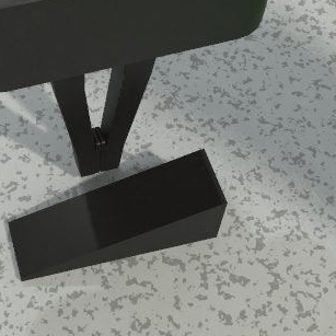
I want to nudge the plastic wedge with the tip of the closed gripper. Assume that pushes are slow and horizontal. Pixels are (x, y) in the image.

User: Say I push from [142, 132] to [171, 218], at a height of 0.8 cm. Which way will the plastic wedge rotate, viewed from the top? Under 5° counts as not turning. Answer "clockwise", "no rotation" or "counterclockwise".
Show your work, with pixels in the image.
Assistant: In the image, it goes mostly down.
The center of mass is at [139, 214].
The push's line passes right of the center of mass.
Pushing down, right of the center of mass, turns it clockwise.
Answer: clockwise
